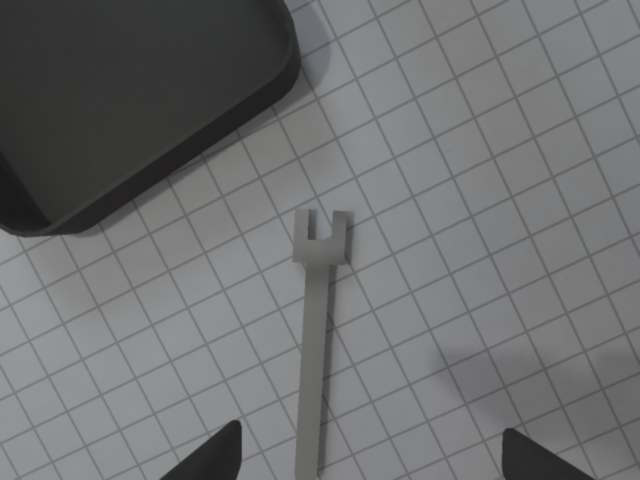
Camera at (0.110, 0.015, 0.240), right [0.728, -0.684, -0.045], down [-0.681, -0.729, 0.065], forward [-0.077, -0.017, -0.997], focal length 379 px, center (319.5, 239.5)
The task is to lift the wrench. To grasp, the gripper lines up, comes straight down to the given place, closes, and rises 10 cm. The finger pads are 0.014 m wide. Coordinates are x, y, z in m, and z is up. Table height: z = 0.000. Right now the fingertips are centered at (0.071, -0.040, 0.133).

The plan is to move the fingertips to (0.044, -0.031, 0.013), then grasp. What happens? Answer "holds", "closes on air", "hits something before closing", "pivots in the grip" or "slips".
closes on air
